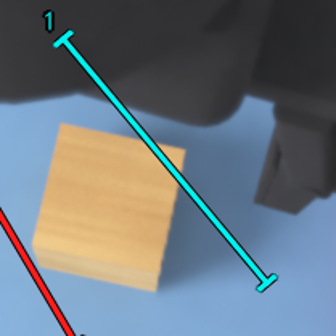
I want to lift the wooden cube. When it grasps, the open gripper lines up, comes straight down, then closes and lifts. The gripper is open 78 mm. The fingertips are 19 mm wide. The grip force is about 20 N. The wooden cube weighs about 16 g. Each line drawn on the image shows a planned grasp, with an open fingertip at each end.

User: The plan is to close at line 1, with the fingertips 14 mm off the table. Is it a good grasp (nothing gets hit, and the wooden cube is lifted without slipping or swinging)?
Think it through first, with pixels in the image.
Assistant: Open fingertips: [63, 38] and [267, 283]
Way in: clear.
The fingers overlap it by 16 mm from their tips.
They meet a corner or a slope.
That's too steep for friction to hold.
Answer: No
